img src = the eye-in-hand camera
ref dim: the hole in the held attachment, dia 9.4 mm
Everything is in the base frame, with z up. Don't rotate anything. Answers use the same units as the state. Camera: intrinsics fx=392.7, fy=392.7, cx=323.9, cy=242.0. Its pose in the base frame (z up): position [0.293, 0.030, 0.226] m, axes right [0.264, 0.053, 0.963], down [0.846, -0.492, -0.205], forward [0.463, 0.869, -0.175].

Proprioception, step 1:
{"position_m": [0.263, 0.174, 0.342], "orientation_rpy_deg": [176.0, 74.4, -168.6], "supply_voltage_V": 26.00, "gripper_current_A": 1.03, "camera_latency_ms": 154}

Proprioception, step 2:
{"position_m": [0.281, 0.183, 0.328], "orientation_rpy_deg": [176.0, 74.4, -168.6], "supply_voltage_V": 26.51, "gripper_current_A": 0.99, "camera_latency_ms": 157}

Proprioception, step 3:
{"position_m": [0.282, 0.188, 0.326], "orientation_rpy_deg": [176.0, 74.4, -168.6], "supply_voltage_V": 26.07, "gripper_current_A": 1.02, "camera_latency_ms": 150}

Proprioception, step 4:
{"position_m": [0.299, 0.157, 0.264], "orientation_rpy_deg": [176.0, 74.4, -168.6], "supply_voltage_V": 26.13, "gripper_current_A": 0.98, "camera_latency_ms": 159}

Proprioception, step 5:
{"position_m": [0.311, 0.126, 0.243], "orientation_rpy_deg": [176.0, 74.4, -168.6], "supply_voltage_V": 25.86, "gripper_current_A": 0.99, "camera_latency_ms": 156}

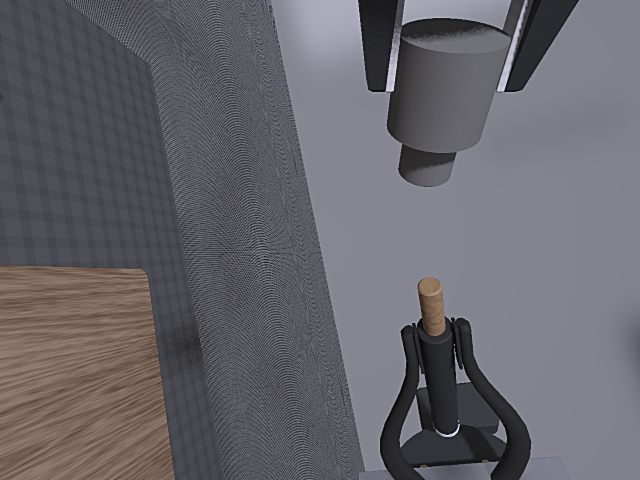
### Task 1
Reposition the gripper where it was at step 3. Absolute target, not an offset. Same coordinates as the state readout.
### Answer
[0.282, 0.188, 0.326]
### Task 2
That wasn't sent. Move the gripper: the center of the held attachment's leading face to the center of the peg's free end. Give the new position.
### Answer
[0.360, 0.142, 0.241]
